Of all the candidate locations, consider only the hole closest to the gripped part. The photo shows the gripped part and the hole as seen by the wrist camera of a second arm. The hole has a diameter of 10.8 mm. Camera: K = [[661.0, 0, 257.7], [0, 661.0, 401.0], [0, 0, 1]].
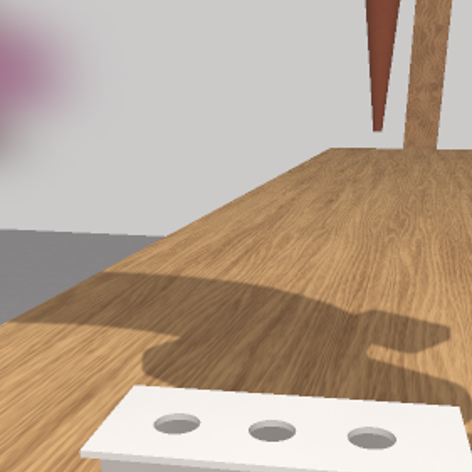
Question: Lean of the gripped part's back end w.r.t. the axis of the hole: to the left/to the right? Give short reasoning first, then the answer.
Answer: Leading end at [377, 131]
10 mm back along its center line: [379, 72]
If it were straight, that would be at [381, 72]
The difference has a component of 1.8 px to the left
At about 5.56 px/mm, that's 1.8 / 5.56 = 0.3 mm
Its back end leans asin(0.3 / 10) = 2° that way, so its leading end points to the right
Final answer: Left

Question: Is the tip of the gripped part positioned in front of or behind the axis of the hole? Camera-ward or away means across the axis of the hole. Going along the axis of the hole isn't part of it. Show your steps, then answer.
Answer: Leading end at [377, 131], hole at [371, 437]
Gap along the axis ≈ 62.9 mm
Pushed straight in, it lands at [356, 428]
Its miss has a component of 7.7 px away from the viewer
Scale that way ≈ 2.03 px/mm
Offset = 7.7 / 2.03 = 3.8 mm
Final answer: Behind

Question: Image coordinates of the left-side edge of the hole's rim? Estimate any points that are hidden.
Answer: [347, 435]

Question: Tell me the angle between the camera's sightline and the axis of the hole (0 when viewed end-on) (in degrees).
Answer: 63 deg

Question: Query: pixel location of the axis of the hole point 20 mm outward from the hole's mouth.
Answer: [378, 353]

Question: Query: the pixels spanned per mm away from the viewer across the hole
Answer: 2.1

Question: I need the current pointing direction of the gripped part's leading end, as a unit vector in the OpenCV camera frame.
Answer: [0.03, 0.91, 0.41]
